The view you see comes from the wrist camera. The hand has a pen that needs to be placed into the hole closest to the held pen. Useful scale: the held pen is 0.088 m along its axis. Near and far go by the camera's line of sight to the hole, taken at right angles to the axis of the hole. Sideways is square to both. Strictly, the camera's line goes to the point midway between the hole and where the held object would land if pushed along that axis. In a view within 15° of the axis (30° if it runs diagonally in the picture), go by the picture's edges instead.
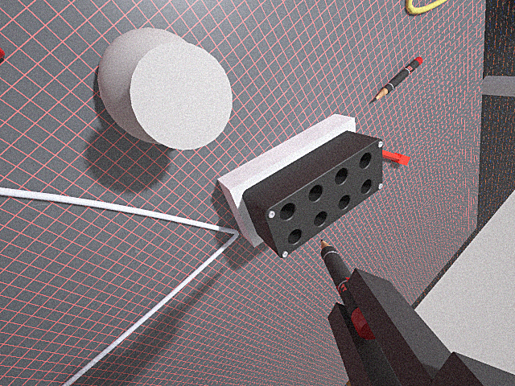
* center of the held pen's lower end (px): (321, 239)
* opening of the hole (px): (288, 212)
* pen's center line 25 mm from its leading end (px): (330, 255)
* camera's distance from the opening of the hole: 21.6 cm
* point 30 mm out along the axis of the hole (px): (311, 229)
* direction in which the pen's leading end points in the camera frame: [0.02, -0.23, 0.97]
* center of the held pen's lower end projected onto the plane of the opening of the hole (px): (287, 214)
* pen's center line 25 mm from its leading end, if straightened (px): (348, 260)
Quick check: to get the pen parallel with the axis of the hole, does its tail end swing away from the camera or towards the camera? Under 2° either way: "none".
away
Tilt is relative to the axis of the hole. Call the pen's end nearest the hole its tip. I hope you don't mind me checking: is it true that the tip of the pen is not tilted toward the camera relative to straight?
Yes
